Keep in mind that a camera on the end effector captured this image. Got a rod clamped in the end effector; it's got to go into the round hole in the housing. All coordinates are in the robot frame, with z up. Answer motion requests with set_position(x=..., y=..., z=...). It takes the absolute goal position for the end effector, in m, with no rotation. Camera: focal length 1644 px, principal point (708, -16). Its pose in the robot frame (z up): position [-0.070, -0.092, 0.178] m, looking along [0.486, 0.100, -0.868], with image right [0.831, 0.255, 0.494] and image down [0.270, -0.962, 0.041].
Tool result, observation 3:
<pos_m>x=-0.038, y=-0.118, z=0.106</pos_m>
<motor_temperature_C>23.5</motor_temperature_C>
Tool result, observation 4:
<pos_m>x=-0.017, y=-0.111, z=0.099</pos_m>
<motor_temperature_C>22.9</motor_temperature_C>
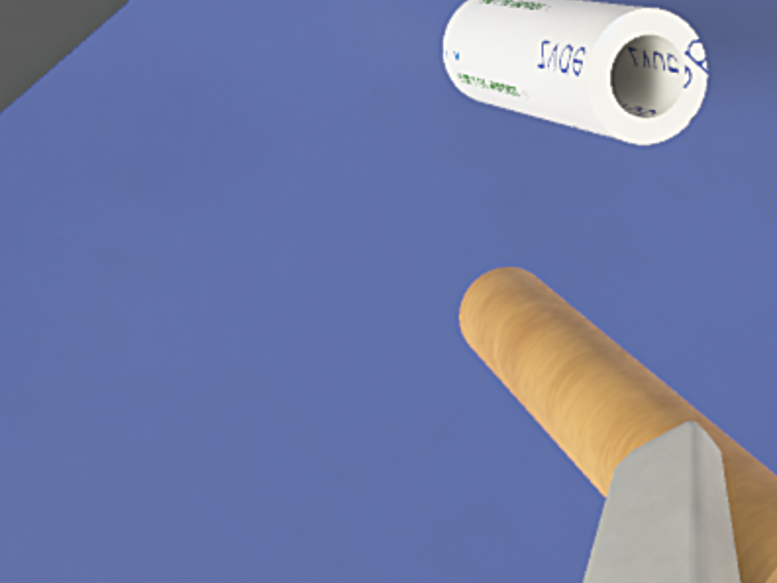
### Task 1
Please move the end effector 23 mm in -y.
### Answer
set_position(x=-0.017, y=-0.134, z=0.099)
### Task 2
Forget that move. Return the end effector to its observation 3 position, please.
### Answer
set_position(x=-0.038, y=-0.118, z=0.106)
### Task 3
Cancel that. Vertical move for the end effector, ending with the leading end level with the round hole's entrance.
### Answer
set_position(x=-0.017, y=-0.111, z=0.083)
